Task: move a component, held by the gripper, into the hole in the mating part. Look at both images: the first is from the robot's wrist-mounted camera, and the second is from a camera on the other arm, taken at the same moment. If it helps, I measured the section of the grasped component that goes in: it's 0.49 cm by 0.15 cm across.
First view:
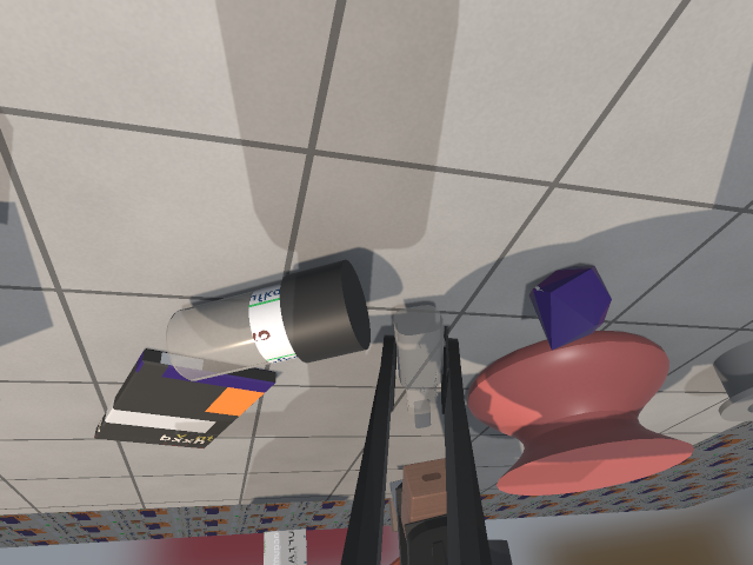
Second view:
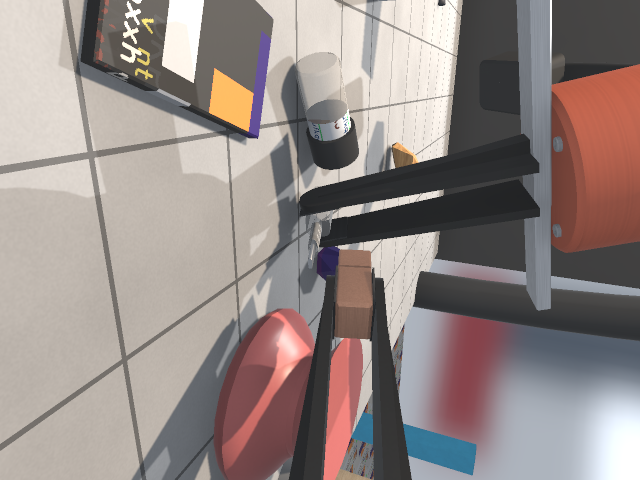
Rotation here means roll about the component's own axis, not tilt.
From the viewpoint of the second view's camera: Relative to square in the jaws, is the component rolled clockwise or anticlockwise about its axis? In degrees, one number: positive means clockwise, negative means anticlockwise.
13
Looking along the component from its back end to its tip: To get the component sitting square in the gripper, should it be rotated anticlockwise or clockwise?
clockwise
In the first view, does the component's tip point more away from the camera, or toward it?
away
